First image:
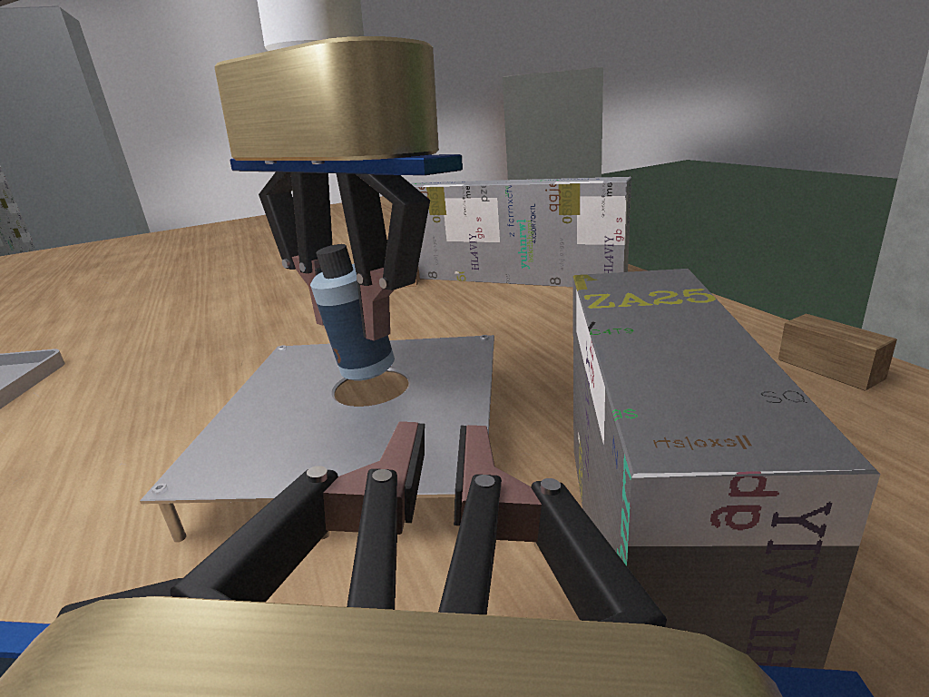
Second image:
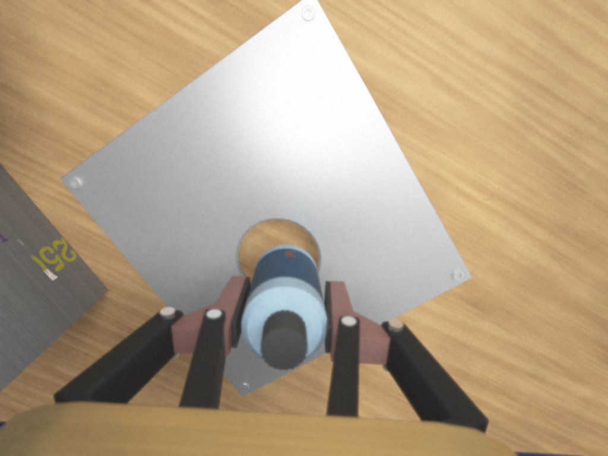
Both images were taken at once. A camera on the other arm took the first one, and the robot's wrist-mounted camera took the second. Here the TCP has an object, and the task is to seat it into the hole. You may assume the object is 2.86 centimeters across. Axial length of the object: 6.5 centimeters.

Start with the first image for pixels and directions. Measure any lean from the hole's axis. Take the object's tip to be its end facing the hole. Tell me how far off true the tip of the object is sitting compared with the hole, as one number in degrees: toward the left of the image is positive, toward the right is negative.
-6°

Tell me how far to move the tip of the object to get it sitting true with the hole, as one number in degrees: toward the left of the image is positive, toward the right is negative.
6°

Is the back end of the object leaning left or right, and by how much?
Left, 6°

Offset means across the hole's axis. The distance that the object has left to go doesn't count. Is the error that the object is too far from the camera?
Yes
